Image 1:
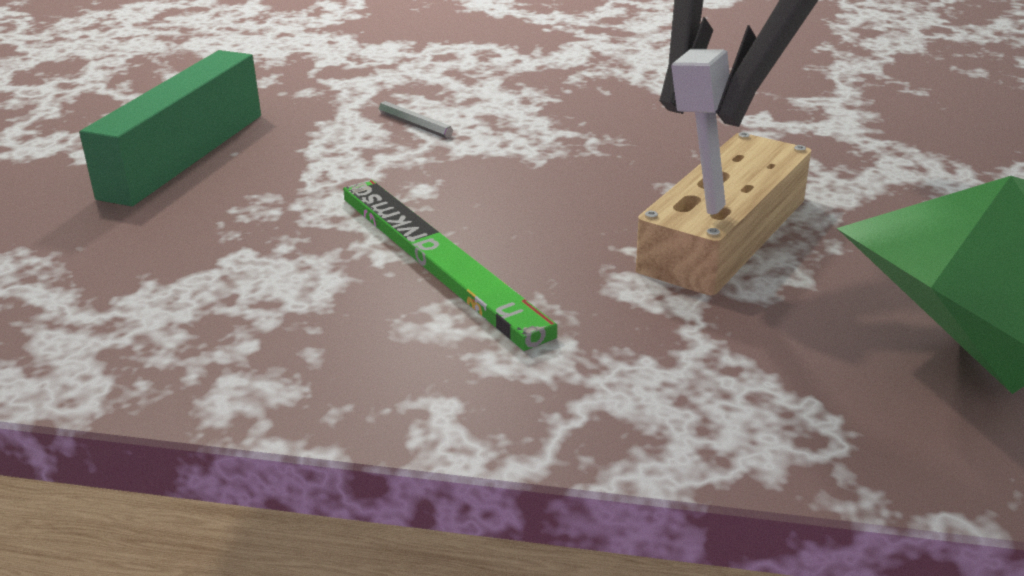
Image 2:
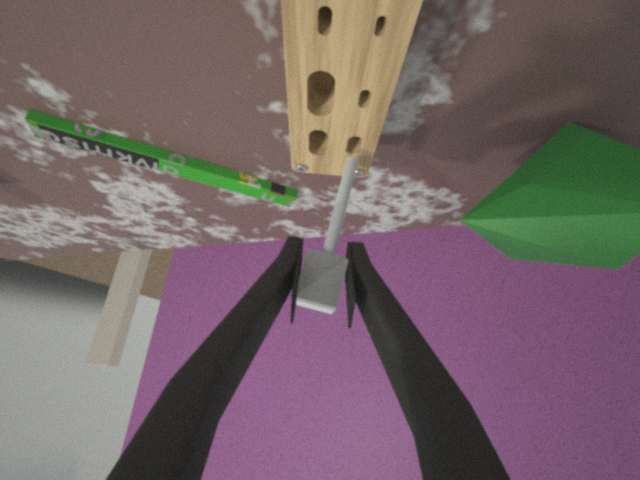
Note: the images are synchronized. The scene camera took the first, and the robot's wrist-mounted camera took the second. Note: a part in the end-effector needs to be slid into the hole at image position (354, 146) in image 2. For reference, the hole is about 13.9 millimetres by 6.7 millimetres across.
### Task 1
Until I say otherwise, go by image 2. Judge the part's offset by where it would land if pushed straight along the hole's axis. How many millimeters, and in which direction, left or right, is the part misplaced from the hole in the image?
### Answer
1 mm, left

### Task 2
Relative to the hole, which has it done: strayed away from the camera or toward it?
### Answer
away

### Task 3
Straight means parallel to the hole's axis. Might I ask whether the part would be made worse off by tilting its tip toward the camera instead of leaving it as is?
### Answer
Yes

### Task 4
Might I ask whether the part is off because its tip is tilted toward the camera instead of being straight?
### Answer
Yes

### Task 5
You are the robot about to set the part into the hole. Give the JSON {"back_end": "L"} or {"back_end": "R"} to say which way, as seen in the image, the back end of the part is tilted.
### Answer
{"back_end": "L"}

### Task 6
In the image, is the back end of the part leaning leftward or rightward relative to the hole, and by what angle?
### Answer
Leftward, 10°

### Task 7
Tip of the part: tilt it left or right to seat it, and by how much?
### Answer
Left by 10°
